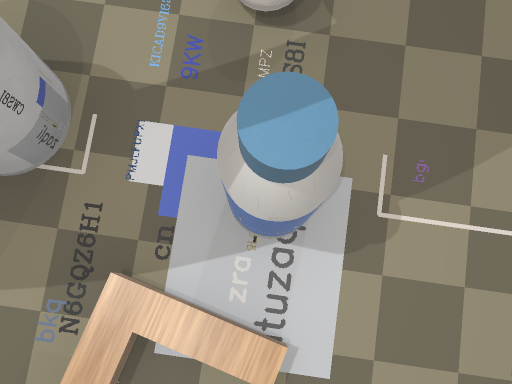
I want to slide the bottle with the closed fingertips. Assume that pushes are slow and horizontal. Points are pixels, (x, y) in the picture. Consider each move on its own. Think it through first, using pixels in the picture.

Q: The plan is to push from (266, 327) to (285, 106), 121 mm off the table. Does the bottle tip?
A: Center of mass: (275, 174)
The push is 121 mm up, and the edge of the base is 22 mm past the center of mass.
Tipping takes table friction over about 0.2, and most tables have more.
Answer: Yes.

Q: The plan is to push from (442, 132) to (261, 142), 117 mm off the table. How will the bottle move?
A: Center of mass: (275, 174)
The push is 117 mm up, and the edge of the base is 22 mm past the center of mass.
Tipping takes table friction over about 0.2, and most tables have more.
Answer: It starts to tip over.
